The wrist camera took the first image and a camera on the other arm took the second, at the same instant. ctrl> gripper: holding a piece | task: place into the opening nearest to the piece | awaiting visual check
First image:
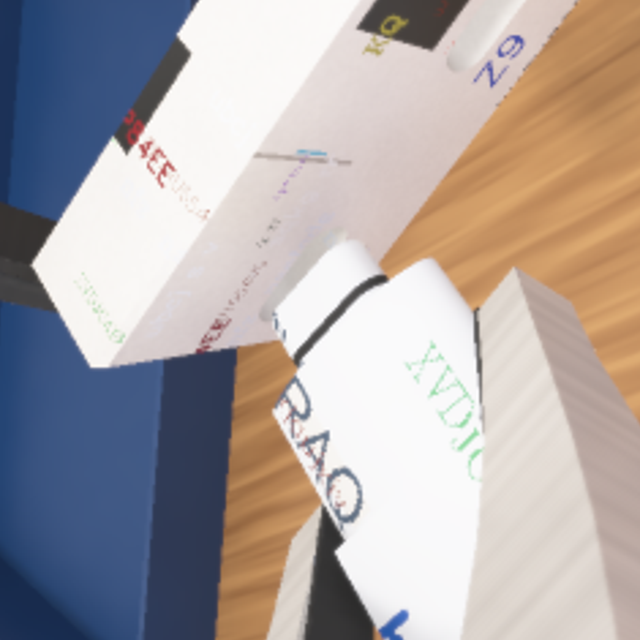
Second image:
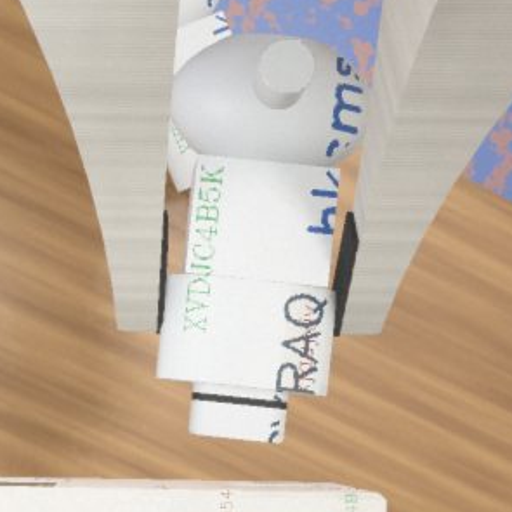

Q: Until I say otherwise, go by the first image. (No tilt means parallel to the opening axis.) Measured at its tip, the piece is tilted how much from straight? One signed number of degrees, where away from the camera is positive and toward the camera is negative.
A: -2°
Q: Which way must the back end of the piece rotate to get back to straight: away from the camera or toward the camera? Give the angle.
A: Toward the camera, 2°
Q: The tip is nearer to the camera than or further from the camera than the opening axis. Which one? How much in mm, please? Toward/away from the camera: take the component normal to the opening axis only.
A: 11.7 mm nearer
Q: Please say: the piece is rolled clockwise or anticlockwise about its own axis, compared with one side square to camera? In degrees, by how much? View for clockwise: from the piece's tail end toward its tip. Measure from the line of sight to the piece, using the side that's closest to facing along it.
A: 34 degrees anticlockwise
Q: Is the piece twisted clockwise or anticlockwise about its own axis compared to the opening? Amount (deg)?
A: 0 degrees
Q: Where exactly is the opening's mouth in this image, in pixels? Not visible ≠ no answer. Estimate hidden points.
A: [303, 275]
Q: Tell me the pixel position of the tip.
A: [315, 281]
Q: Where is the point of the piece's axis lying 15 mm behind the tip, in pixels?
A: [392, 401]
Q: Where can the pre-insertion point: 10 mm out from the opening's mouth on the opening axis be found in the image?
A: [351, 337]
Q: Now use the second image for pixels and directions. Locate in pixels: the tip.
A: [235, 438]
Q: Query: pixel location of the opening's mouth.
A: [272, 484]
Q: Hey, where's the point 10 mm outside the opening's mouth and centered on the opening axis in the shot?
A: [272, 420]
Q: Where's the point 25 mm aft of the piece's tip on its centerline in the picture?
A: [253, 269]
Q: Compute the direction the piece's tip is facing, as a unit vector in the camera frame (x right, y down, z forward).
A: [-0.11, 0.99, -0.01]
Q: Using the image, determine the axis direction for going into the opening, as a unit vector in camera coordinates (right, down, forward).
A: [-0.02, 1.00, -0.03]
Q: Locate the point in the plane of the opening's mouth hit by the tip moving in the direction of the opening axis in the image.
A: [234, 486]
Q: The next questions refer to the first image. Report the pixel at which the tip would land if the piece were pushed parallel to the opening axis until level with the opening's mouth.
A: [279, 235]
